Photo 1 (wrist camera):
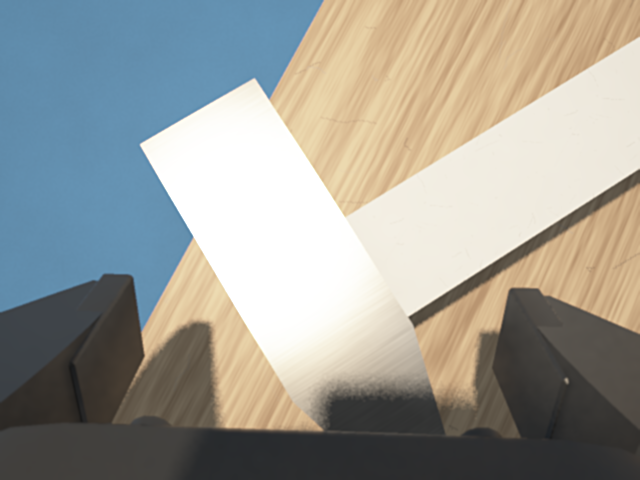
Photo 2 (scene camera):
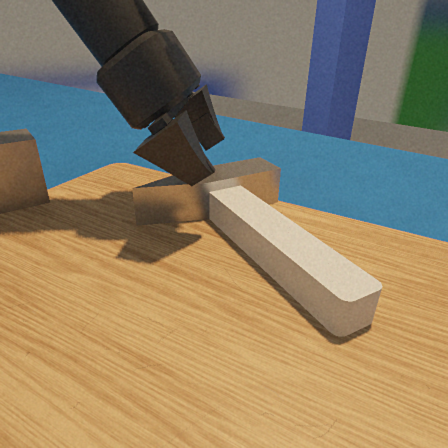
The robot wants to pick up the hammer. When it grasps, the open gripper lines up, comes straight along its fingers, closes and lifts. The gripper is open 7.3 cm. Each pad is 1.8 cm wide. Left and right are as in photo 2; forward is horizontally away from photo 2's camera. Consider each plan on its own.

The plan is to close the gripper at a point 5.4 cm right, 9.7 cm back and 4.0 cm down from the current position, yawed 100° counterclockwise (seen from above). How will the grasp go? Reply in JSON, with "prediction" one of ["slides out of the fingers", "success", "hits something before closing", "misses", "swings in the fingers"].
{"prediction": "hits something before closing"}

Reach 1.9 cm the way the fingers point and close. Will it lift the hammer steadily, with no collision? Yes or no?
No

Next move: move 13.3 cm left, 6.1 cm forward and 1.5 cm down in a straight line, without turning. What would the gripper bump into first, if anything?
The steel block
